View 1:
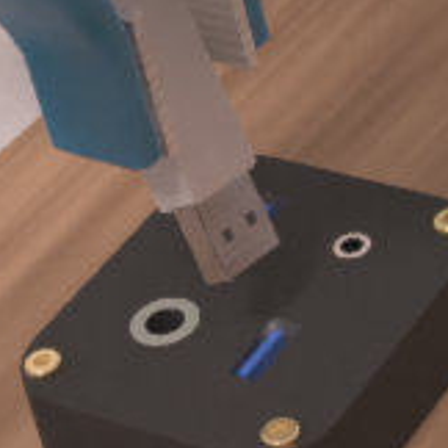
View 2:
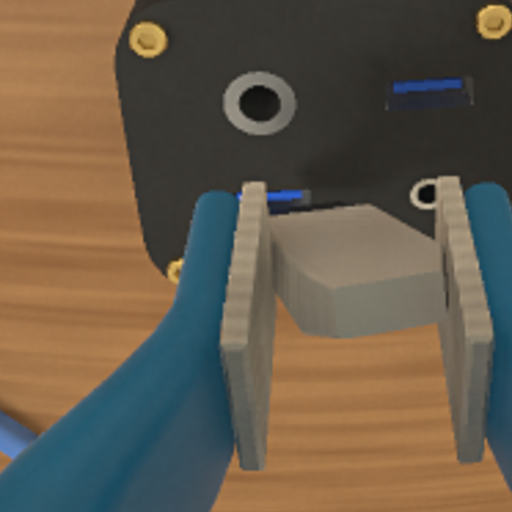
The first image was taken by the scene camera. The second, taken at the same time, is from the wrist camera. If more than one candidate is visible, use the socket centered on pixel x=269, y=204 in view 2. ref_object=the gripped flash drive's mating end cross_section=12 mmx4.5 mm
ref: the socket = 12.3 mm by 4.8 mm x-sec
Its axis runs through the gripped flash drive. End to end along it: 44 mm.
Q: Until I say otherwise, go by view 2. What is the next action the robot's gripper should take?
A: Swing the gripped flash drive's back end 9.4° left and 26.2° to the far side, pivoting on its leading end. Move the gripped flash drive 4 mm left and 4 mm to the far side. Then guide it straight in.
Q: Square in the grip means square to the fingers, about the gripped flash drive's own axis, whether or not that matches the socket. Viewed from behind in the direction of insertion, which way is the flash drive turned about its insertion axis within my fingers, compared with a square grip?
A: Anticlockwise
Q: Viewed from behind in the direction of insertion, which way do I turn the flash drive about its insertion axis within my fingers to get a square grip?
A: Clockwise
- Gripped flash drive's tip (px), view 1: (245, 265)
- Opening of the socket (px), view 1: (264, 349)
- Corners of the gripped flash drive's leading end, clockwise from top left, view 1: (207, 287), (259, 248), (281, 243), (229, 282)
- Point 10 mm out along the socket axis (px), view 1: (251, 295)
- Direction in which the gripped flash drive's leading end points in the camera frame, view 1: [0.39, 0.91, 0.15]
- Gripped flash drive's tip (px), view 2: (300, 221)
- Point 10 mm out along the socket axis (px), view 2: (268, 244)
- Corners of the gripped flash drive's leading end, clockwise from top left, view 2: (254, 210), (341, 200), (344, 231), (258, 242)
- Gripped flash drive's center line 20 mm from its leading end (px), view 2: (331, 251)
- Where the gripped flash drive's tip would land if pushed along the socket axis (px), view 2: (299, 179)
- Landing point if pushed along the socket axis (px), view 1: (258, 321)
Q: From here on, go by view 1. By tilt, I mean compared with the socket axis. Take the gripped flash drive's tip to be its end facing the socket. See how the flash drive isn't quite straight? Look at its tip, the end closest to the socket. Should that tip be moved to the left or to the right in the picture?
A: Left
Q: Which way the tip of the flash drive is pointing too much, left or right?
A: It points too much to the right.
